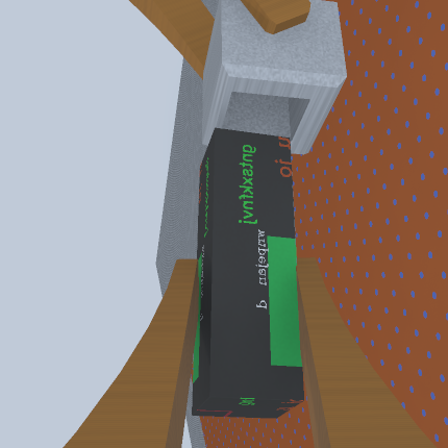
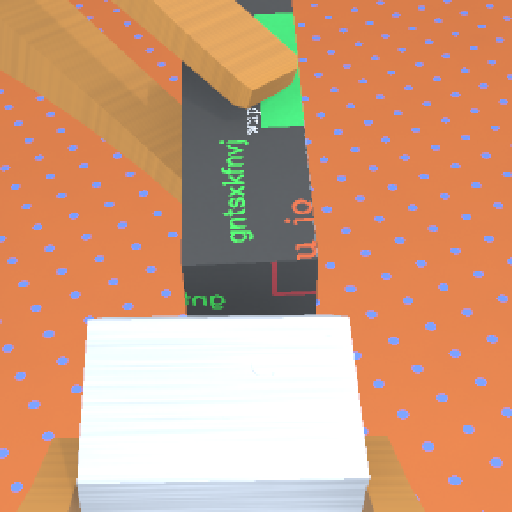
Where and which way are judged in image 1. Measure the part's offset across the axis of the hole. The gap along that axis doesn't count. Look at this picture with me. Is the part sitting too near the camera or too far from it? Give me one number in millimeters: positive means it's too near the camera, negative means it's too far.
-4.4 mm

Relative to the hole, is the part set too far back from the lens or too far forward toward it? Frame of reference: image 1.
Too far back from the lens, 4.4 mm.

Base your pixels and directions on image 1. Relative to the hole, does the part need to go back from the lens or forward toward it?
Forward toward the lens, 4.4 mm.

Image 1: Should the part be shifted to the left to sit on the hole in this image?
No

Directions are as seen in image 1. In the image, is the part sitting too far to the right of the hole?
No

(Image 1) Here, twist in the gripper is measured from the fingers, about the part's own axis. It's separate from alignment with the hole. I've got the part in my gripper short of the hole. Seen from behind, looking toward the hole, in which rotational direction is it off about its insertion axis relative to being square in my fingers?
Clockwise

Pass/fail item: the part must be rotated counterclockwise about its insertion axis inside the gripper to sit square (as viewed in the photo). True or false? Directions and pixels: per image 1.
True

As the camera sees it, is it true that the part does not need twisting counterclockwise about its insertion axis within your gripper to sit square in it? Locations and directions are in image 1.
No

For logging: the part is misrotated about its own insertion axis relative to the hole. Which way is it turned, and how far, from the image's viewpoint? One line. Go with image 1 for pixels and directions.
clockwise 3 degrees

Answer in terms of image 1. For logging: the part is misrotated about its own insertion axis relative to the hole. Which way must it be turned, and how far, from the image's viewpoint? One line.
counterclockwise 3 degrees
